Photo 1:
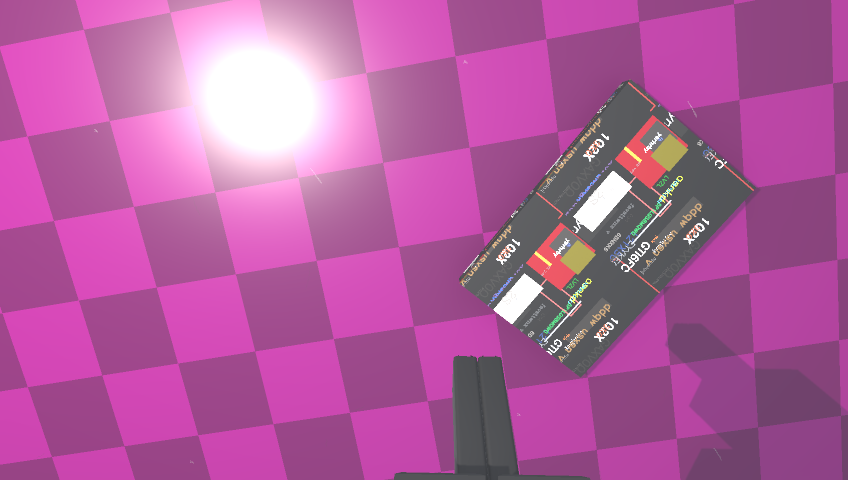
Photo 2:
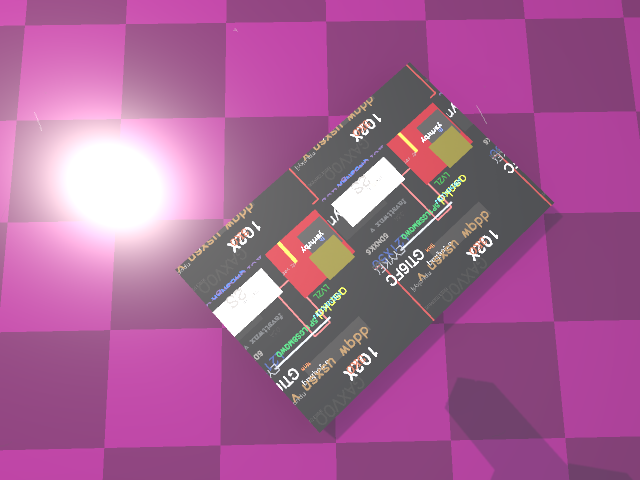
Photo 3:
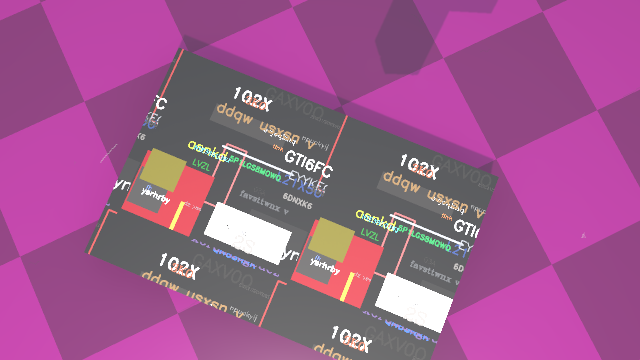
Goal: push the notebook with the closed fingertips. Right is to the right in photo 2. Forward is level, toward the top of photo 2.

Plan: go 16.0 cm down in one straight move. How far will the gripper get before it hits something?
All the way
